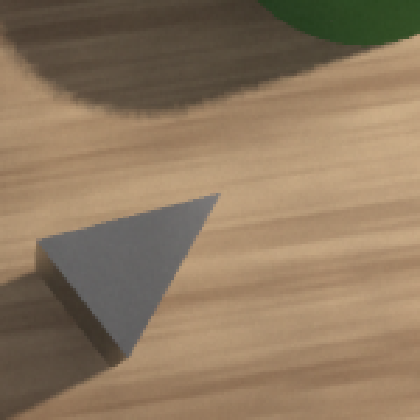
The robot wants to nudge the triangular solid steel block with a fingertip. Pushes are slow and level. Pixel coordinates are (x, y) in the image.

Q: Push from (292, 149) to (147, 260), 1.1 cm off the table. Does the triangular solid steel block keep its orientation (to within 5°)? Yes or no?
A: Yes
